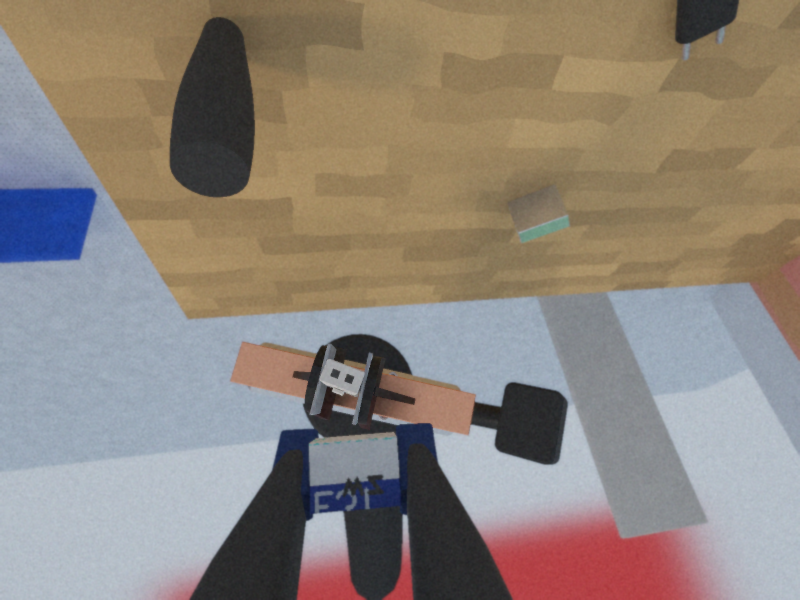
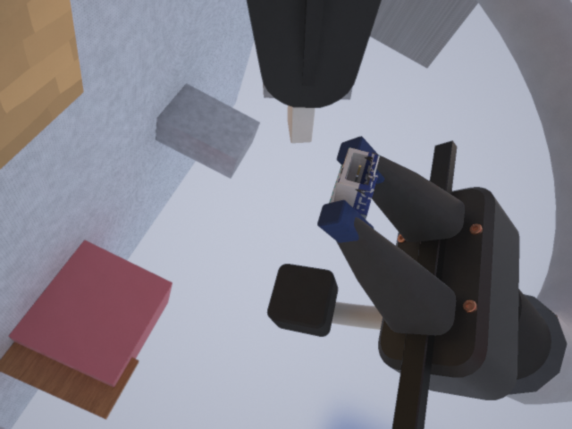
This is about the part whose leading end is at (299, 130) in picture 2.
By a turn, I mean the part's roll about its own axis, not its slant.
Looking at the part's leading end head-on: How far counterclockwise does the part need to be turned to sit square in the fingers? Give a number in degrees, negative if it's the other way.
7.4
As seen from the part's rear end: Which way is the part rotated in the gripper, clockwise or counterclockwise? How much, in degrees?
7.4° counterclockwise
